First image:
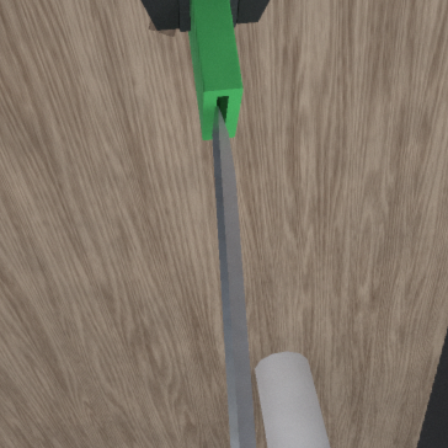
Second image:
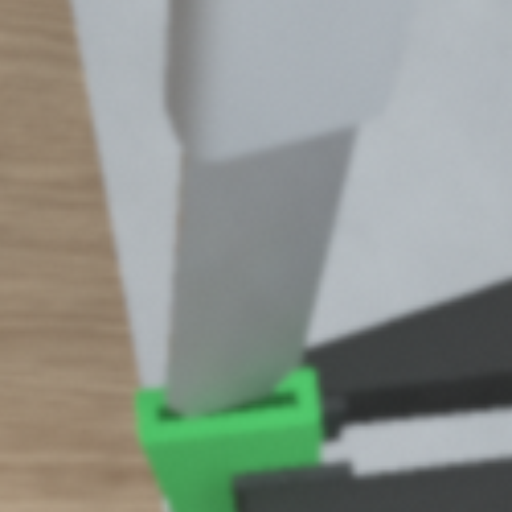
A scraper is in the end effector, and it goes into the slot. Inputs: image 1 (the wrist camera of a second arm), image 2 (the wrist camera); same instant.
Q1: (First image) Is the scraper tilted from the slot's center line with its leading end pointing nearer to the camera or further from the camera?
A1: further
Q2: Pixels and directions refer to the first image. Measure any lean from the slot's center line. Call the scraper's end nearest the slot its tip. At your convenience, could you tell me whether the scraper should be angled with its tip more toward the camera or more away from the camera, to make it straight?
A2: Toward
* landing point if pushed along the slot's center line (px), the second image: [229, 406]
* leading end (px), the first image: [222, 120]
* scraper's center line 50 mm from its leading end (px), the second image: [257, 228]
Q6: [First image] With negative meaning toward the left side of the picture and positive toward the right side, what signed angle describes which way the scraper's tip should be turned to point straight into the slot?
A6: -4°
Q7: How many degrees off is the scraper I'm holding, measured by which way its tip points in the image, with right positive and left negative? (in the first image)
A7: 4°
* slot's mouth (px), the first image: [220, 116]
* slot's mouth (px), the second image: [227, 406]
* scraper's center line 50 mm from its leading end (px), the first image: [240, 381]
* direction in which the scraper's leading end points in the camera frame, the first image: [-0.07, -0.92, 0.38]
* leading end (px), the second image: [229, 404]
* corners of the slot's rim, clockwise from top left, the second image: [155, 406], [296, 389], [298, 405], [157, 422]
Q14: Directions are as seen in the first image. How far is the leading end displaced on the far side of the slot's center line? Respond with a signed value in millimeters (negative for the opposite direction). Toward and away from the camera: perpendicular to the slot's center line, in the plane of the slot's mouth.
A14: -0.3
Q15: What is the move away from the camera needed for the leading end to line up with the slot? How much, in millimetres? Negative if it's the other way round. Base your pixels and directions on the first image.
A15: 0.3
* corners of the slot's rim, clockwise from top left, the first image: [217, 96], [228, 95], [224, 134], [214, 135]
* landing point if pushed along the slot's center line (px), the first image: [221, 116]
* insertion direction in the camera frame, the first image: [-0.14, -0.96, 0.25]
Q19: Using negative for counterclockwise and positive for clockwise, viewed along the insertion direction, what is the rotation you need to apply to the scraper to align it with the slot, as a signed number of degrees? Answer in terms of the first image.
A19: +13°
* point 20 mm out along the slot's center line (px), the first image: [234, 212]
